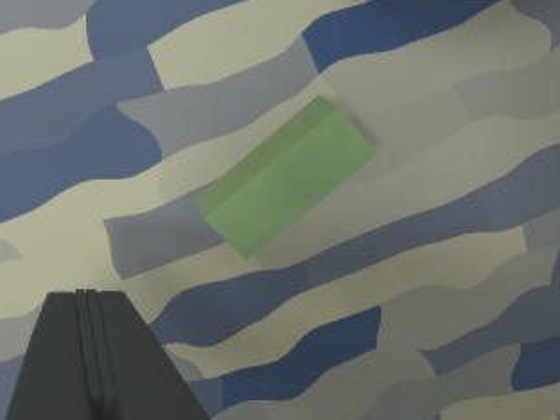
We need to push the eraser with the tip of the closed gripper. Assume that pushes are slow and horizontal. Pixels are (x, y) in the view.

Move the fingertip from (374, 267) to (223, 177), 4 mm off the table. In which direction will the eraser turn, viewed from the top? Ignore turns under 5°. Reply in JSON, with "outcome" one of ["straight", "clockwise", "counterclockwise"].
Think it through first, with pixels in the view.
In the view, it goes mostly left.
The center of mass is at (282, 177).
The push's line passes below the center of mass.
Pushing left, below the center of mass, turns it clockwise.
Answer: {"outcome": "clockwise"}
